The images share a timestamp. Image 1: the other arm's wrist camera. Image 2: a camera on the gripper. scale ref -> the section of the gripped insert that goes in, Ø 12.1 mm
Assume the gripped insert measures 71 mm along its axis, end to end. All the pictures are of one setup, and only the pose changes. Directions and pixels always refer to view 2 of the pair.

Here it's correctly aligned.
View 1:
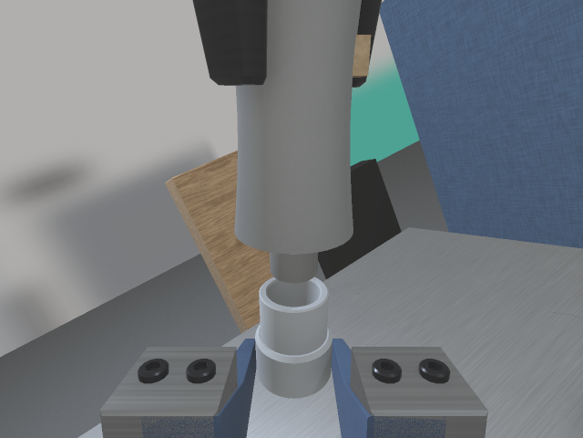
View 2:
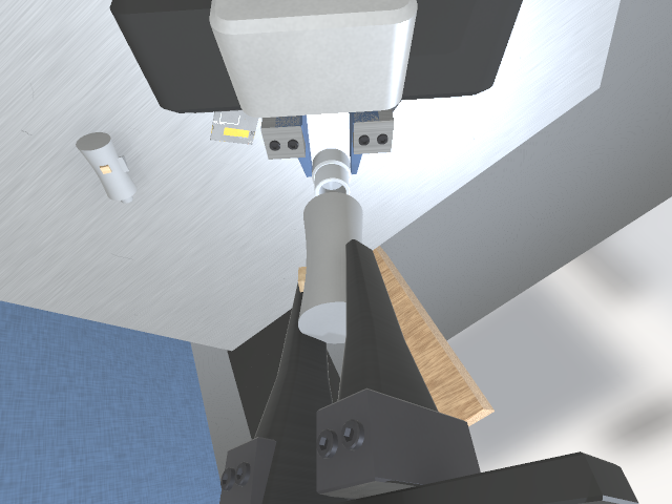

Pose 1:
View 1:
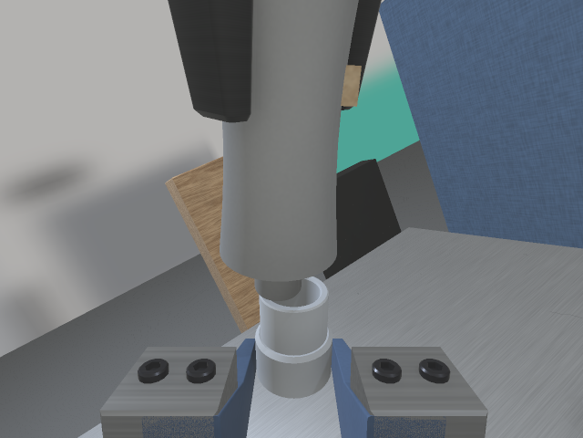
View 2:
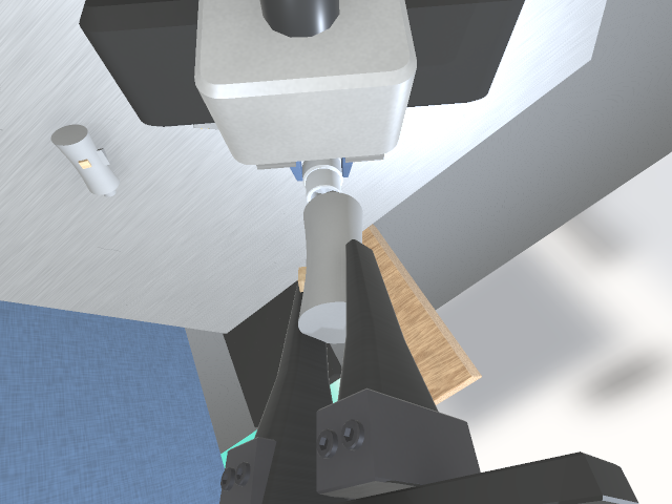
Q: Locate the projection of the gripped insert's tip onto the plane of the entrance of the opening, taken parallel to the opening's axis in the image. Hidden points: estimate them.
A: (332, 199)

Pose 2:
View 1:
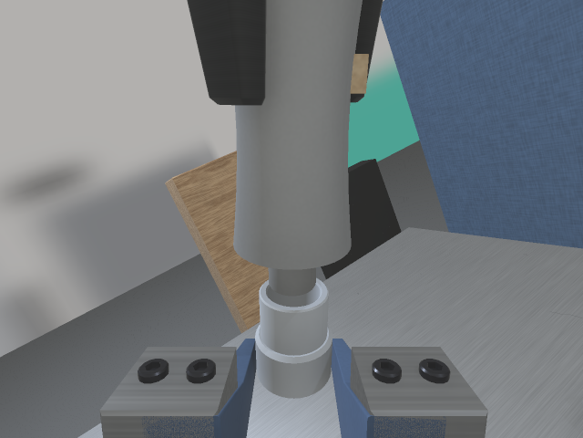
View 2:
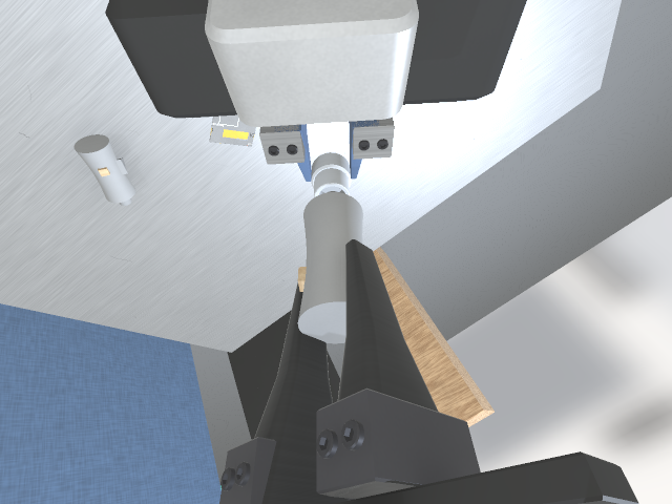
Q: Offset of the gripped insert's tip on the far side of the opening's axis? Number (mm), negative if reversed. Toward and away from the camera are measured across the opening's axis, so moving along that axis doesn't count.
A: -0.4
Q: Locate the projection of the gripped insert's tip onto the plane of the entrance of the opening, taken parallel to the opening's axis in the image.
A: (332, 197)

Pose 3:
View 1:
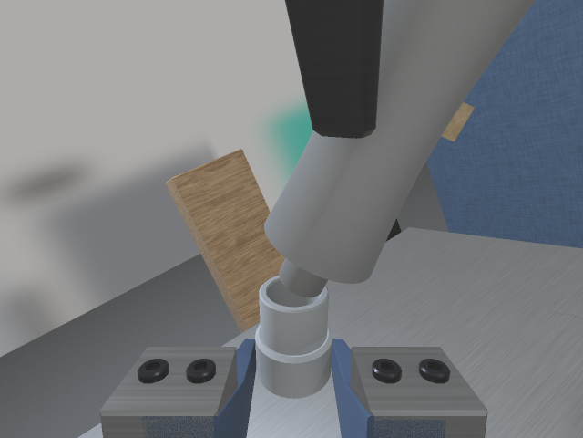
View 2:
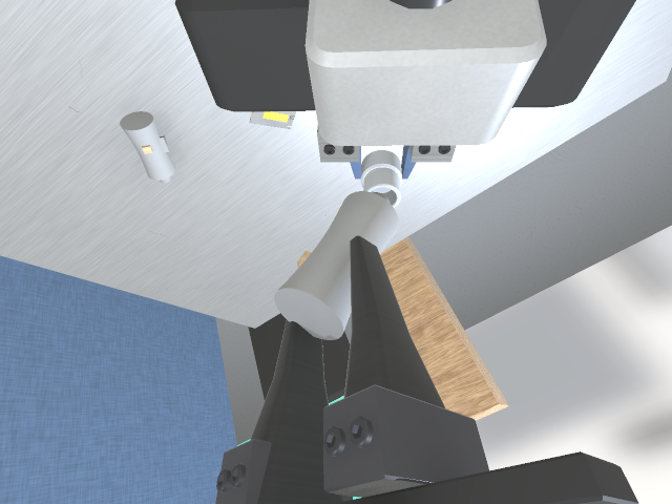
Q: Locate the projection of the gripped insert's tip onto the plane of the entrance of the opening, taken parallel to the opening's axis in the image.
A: (378, 199)

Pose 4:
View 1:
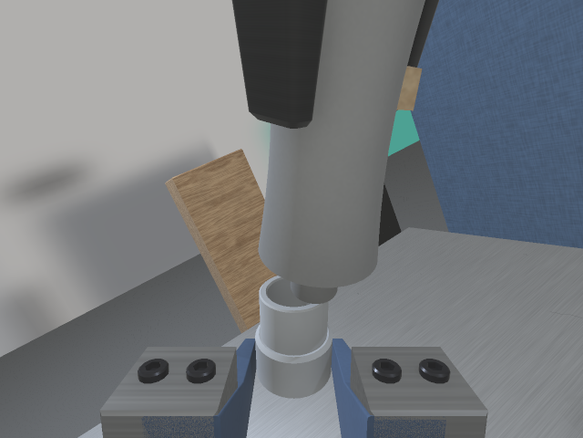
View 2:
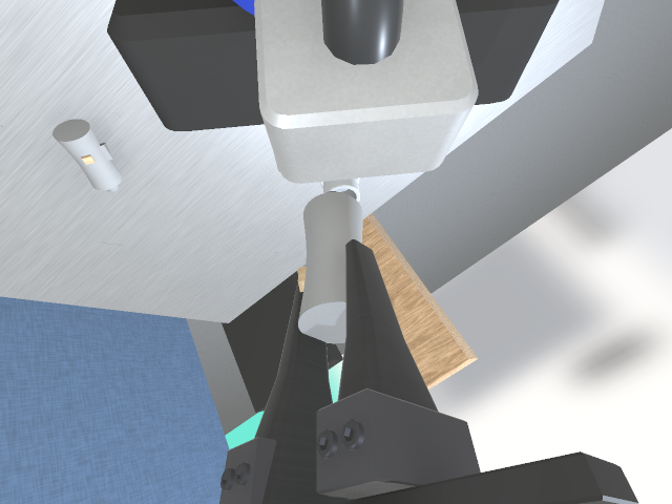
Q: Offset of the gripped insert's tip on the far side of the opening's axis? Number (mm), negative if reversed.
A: -1.0
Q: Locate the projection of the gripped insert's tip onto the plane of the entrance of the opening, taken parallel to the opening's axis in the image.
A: (332, 198)
